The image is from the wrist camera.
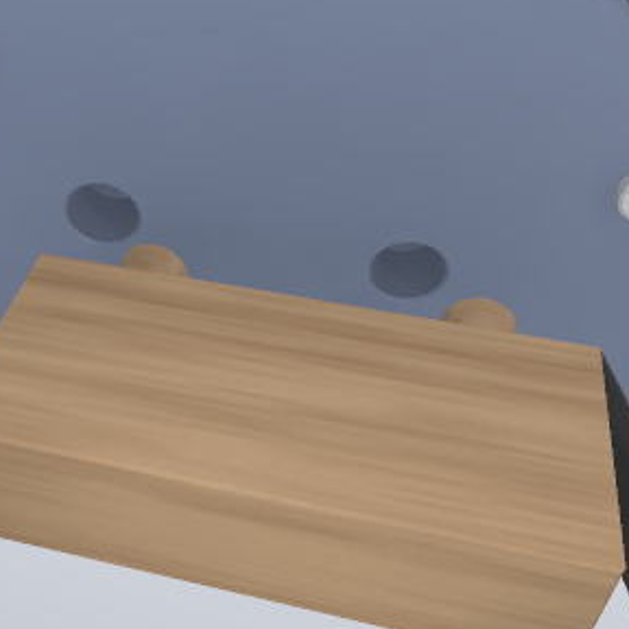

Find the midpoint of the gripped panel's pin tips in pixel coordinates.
(312, 293)
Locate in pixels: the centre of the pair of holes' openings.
(254, 244)
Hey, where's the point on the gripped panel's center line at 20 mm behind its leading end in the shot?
(283, 415)
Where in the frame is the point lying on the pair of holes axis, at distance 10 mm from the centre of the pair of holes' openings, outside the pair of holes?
(248, 297)
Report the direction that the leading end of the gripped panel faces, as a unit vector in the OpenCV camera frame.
[0.25, -0.62, 0.74]
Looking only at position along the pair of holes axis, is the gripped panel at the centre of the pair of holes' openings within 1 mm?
no
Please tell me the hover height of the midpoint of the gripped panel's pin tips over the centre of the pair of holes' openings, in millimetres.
6.6
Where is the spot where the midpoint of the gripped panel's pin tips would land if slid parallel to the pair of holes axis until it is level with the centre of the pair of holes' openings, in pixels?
(313, 258)
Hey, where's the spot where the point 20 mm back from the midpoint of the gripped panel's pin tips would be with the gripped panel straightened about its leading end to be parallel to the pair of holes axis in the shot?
(306, 421)
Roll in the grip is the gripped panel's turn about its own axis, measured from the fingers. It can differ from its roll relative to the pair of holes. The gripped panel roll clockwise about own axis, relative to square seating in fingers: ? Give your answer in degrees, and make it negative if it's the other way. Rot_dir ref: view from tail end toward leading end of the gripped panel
0
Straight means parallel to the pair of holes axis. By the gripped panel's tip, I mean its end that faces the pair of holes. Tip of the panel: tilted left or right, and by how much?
Right by 7°
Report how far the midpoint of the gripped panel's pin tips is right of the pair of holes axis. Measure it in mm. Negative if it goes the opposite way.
7.6
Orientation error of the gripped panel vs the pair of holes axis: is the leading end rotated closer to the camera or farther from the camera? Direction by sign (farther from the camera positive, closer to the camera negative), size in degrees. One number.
1
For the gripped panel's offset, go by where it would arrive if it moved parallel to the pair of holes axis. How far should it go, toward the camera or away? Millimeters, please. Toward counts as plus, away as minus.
+1.6 mm
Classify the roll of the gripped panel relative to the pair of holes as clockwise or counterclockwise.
counterclockwise
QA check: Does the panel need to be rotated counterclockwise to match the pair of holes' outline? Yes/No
No
